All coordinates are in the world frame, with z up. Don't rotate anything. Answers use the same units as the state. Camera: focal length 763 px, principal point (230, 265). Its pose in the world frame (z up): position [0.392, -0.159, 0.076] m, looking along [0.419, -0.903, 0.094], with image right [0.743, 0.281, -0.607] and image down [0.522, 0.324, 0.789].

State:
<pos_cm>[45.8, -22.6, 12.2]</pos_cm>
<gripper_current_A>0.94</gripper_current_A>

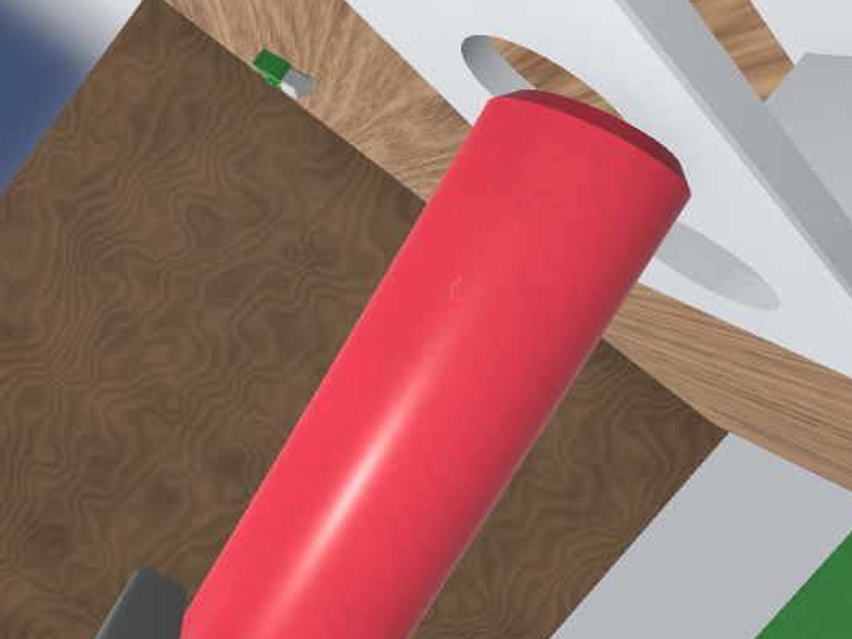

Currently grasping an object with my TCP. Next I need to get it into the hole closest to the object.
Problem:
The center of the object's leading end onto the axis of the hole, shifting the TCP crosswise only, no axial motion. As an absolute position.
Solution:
[45.6, -23.3, 12.2]

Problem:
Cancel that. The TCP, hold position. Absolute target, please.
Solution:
[45.8, -22.6, 12.2]
